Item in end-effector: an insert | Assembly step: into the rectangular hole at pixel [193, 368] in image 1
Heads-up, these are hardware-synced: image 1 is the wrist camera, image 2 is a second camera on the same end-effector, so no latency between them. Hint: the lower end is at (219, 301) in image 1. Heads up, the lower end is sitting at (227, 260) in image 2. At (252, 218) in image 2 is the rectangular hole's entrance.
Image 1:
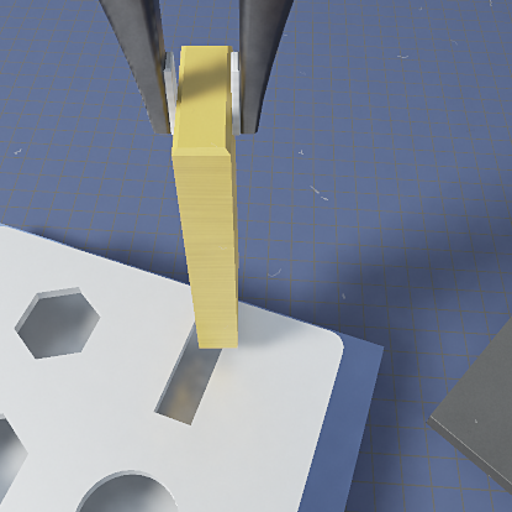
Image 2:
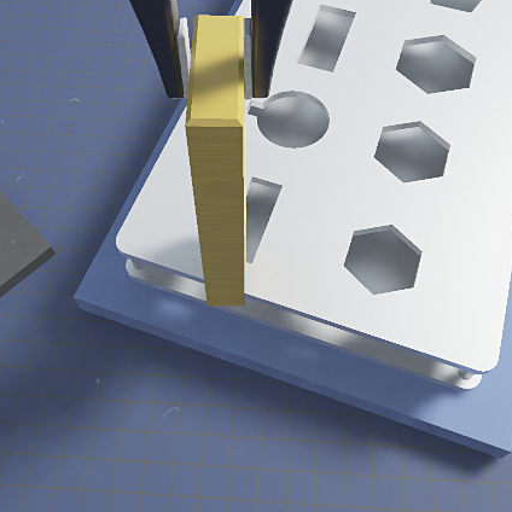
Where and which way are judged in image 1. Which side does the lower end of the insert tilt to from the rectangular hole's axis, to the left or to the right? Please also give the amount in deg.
2° right
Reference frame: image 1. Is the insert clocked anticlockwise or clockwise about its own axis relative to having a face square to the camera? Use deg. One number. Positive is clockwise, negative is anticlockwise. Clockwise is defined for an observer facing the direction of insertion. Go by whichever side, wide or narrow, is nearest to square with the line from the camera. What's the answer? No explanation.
5
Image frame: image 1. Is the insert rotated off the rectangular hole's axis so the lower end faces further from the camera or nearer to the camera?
Further
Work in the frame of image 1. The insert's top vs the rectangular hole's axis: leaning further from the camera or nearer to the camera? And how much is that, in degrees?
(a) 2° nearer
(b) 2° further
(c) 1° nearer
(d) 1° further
a
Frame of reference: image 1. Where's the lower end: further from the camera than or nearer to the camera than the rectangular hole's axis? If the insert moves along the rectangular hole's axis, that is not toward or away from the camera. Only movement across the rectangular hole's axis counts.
Further
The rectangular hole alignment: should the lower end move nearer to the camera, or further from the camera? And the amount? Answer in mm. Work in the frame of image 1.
19.8 mm nearer
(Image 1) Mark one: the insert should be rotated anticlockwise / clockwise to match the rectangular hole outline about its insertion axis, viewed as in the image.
clockwise
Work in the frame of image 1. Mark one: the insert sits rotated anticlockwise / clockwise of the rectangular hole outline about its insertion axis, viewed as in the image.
anticlockwise
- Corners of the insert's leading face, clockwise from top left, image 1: (206, 260), (235, 260), (234, 346), (203, 346)
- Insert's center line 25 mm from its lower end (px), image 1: (216, 261)
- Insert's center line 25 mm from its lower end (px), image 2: (225, 223)
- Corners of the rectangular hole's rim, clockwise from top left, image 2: (252, 176), (282, 185), (251, 263), (219, 253)
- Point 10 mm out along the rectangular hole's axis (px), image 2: (251, 204)
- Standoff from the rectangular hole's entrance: 7.5 mm
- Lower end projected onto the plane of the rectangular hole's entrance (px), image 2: (228, 269)
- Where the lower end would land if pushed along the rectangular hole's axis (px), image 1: (220, 312)
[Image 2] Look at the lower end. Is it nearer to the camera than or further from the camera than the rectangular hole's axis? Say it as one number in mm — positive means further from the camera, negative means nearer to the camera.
-19.9
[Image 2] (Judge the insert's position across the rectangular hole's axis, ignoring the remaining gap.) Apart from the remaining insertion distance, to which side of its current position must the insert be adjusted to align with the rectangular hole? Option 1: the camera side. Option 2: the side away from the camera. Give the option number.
2
